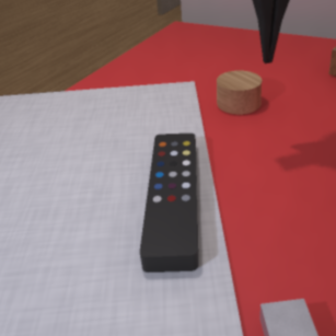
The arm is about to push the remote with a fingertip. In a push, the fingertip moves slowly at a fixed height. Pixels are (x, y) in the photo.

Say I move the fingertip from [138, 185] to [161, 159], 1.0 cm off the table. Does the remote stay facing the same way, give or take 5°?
No
